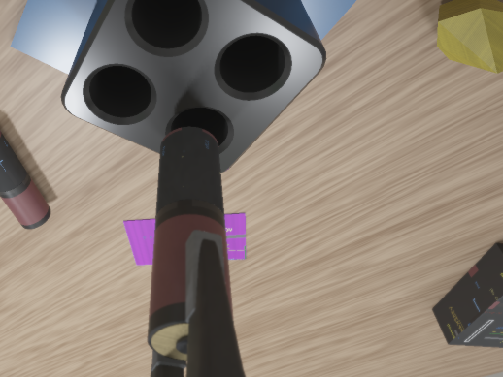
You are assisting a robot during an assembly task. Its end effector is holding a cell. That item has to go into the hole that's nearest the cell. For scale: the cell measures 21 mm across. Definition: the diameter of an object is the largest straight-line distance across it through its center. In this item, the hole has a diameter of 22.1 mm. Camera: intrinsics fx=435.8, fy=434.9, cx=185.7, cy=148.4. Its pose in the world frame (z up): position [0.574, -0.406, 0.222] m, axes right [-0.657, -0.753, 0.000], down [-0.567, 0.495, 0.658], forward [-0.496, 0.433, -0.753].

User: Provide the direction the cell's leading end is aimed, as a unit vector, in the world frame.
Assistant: [0.00, 0.00, -1.00]
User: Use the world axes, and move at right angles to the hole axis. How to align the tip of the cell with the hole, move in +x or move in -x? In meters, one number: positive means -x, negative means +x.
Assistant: 0.004
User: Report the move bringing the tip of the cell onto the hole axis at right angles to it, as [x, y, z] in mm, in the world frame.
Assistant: [-4.0, -1.7, 0.0]
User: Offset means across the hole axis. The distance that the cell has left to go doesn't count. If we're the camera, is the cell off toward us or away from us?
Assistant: toward us
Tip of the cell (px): (189, 148)
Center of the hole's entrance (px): (199, 134)
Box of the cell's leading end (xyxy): [160, 126, 218, 169]
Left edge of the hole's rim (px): (170, 134)
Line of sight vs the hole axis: 39.3°
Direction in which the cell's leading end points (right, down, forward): [0.00, -0.66, 0.75]
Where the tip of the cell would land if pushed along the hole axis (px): (189, 130)
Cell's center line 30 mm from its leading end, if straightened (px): (190, 213)
